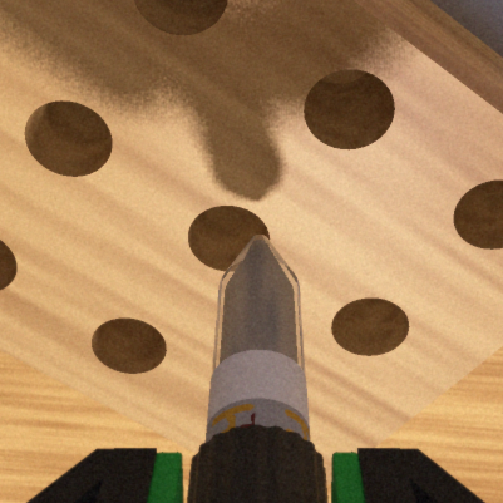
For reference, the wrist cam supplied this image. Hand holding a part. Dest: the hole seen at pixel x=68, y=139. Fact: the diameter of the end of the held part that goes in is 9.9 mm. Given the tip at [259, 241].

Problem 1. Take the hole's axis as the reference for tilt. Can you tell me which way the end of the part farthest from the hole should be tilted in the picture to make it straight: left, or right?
Left

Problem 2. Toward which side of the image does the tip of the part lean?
Left

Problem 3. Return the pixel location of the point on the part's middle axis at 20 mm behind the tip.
[258, 364]

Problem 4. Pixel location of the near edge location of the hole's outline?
[76, 102]

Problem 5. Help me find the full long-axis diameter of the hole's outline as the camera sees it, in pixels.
90

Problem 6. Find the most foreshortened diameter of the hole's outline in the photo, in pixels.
73

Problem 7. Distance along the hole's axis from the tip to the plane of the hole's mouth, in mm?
6 mm

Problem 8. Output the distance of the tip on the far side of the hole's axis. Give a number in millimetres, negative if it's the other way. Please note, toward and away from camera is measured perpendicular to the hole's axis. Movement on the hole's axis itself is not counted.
3

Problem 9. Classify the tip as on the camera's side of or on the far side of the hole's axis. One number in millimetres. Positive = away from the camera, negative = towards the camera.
3

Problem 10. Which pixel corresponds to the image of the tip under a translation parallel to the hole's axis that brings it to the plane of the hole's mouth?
[261, 212]

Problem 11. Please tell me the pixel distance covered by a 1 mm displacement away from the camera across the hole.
6.2

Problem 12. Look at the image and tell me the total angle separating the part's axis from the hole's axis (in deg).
2
